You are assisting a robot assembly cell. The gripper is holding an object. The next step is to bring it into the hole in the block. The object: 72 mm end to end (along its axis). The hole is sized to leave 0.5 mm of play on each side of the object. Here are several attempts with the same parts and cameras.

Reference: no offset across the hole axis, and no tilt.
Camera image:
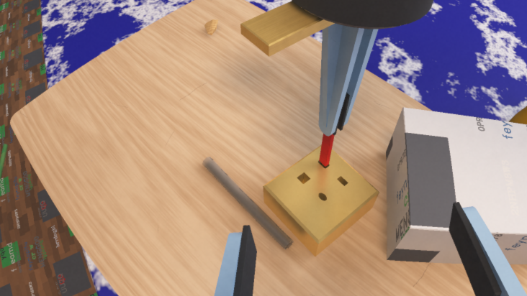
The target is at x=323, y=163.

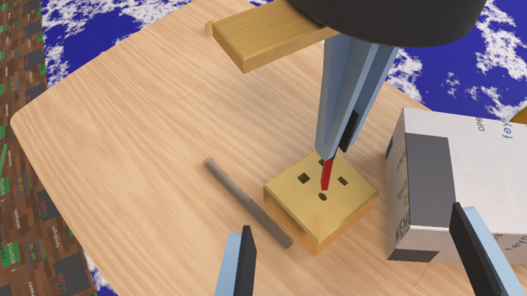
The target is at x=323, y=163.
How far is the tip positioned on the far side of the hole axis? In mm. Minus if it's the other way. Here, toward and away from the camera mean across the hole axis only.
-34
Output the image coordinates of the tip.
x=323, y=185
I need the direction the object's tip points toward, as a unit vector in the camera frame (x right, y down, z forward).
[-0.05, 0.61, 0.79]

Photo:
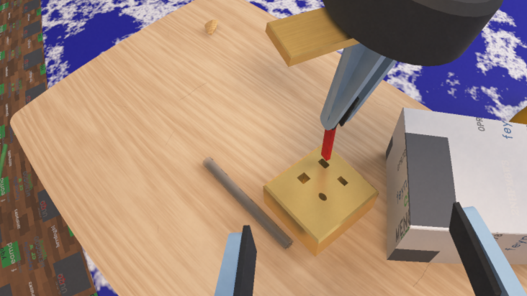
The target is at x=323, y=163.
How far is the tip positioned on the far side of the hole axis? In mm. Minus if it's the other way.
2
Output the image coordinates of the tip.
x=325, y=156
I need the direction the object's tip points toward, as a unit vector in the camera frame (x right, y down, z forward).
[-0.06, 0.61, 0.79]

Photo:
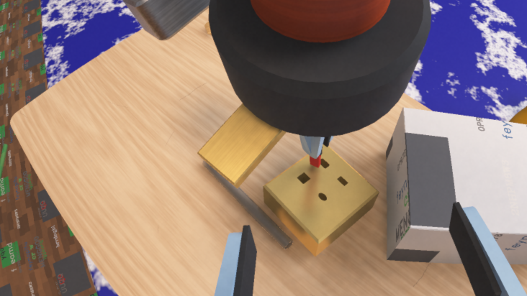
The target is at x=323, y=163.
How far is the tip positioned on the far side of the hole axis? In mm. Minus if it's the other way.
-4
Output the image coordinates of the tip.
x=315, y=163
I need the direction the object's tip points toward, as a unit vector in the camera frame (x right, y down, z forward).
[0.02, 0.37, 0.93]

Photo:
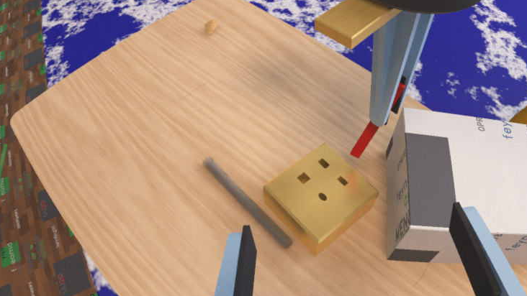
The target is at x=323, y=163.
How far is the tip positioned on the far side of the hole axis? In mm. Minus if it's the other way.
6
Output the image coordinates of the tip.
x=354, y=154
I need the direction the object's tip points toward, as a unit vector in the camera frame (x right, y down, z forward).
[-0.29, 0.62, 0.73]

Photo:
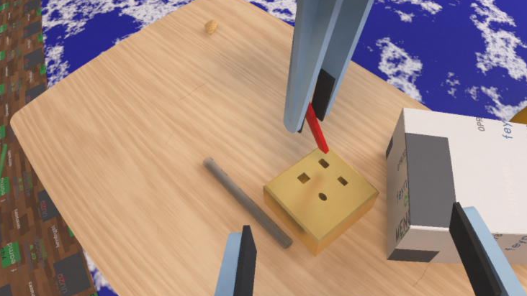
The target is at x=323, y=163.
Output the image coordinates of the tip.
x=324, y=149
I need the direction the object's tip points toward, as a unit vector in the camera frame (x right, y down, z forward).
[0.23, 0.51, 0.83]

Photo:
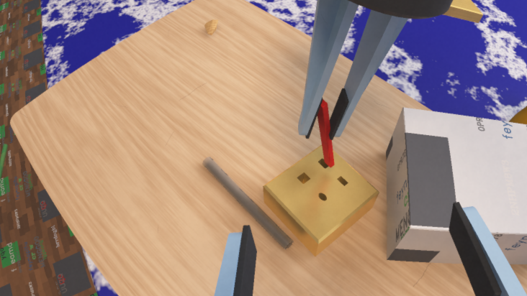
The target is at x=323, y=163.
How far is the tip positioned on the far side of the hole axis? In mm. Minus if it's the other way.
-5
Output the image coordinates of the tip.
x=329, y=163
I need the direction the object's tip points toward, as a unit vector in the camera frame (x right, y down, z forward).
[0.11, 0.54, 0.84]
